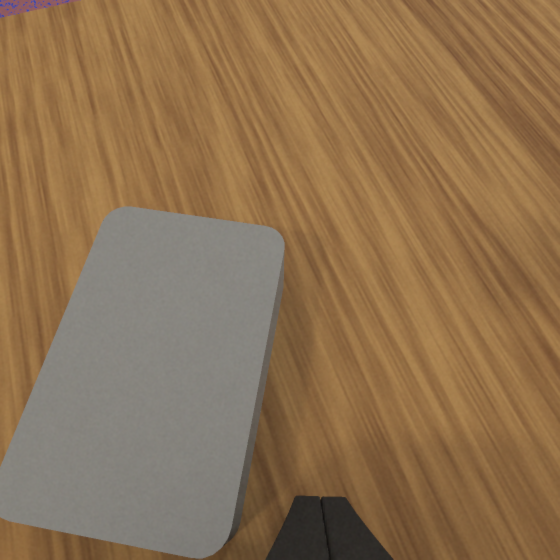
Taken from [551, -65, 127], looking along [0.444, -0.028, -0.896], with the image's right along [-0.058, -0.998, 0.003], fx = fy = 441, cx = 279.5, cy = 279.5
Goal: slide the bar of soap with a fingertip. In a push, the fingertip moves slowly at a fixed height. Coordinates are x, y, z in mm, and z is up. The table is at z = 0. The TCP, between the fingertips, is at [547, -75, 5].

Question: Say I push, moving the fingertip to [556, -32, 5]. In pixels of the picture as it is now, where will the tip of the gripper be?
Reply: [147, 487]

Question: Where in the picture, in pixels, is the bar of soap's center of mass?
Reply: [167, 364]

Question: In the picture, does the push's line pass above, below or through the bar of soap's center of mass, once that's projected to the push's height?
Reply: Below it

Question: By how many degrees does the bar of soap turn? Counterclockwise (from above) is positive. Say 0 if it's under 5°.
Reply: -30
